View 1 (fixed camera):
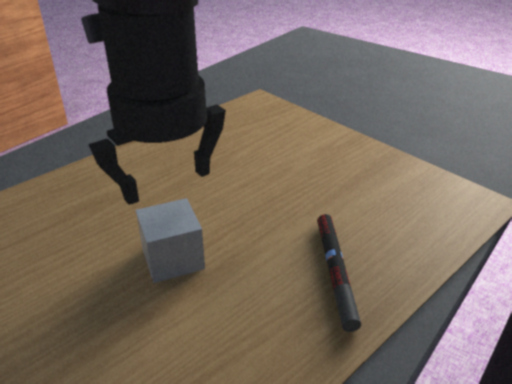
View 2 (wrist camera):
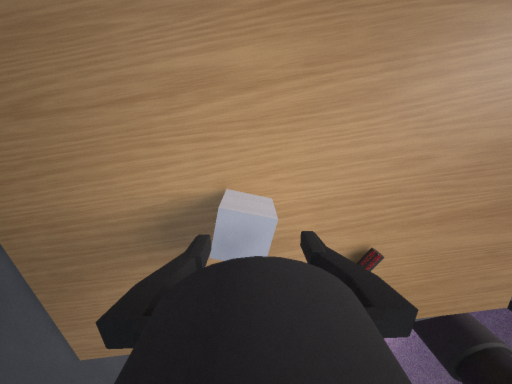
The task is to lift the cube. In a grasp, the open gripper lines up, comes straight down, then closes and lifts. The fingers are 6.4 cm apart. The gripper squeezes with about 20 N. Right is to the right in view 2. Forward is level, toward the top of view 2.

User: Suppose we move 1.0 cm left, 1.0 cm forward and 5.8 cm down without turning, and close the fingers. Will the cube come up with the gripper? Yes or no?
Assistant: No

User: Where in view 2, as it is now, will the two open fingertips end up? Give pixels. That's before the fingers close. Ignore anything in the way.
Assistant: (212, 200) and (276, 198)

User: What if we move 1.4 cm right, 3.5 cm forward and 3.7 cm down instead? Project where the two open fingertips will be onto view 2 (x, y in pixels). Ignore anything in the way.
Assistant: (234, 181) and (309, 178)

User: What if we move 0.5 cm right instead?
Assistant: (218, 241) and (307, 238)
